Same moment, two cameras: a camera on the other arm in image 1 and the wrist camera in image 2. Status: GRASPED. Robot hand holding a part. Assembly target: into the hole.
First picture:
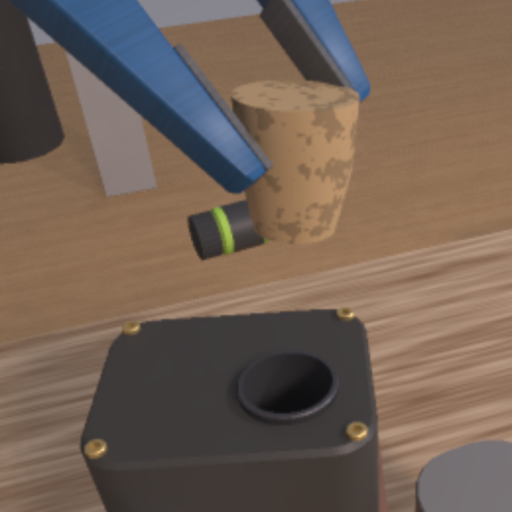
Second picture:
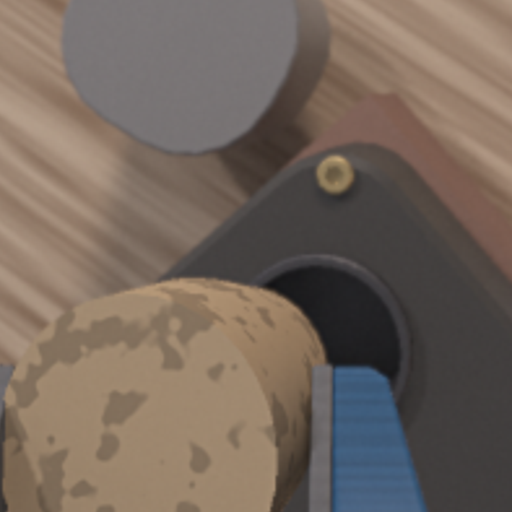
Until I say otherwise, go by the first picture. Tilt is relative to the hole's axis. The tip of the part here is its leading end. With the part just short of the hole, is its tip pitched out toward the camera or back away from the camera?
Out toward the camera
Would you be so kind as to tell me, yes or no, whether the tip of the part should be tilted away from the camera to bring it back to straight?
Yes
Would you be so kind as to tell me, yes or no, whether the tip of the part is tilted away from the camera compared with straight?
No
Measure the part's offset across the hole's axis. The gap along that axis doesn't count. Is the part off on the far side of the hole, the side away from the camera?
No
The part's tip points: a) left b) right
a
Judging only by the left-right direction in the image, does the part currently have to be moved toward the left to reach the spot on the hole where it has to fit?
Yes
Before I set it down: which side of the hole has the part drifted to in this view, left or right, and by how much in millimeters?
Right, 5.5 millimeters
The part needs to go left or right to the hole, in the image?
Left
